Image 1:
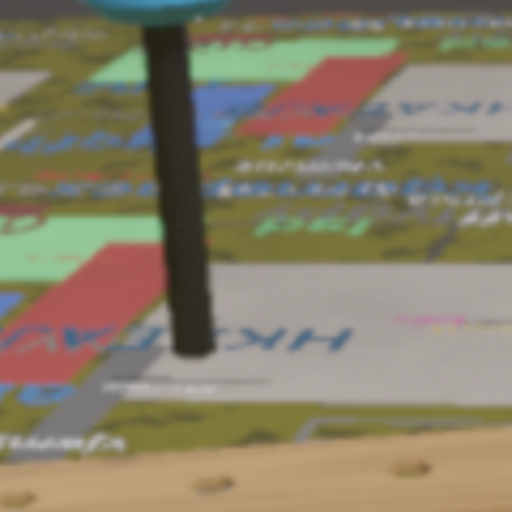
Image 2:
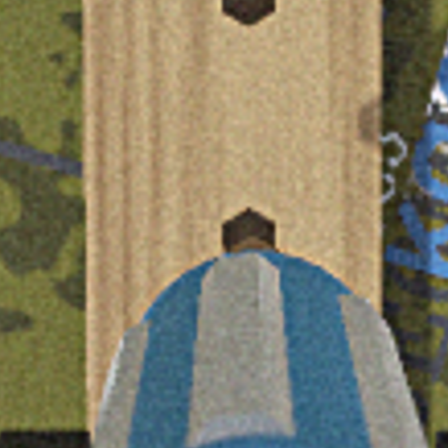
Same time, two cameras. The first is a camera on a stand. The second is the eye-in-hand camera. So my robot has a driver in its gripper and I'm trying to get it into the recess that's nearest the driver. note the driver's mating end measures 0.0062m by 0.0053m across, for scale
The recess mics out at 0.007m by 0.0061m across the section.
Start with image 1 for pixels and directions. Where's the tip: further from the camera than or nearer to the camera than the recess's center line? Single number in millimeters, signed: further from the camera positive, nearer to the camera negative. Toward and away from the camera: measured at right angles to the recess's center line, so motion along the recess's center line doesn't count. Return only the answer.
-0.4
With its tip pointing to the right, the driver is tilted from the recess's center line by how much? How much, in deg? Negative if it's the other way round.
0
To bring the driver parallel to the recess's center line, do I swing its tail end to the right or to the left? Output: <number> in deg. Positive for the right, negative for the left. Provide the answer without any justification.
0
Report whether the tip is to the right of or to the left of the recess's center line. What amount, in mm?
0.8 mm left
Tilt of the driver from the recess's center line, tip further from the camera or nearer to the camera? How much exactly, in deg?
2° further
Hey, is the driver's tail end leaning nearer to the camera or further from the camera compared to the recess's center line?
Nearer
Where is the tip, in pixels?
(194, 354)
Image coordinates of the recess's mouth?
(212, 484)
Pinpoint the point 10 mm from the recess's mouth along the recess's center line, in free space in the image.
(206, 415)
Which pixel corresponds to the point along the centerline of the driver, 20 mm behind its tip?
(181, 209)
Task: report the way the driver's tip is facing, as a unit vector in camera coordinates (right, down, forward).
[0.06, 0.89, 0.46]
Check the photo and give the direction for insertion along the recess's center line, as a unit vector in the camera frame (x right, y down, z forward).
[0.06, 0.90, 0.42]
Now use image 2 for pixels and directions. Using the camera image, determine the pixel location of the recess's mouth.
(249, 237)
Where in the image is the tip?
(253, 263)
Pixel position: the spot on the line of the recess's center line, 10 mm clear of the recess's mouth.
(253, 254)
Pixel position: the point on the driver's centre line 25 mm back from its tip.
(254, 316)
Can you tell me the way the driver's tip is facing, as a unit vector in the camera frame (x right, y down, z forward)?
[-0.01, -0.08, 1.00]
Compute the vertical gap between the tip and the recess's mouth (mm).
18.7
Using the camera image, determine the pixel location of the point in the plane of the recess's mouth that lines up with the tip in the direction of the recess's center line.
(245, 231)
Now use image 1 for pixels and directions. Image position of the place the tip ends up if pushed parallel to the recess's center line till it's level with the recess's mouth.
(206, 486)
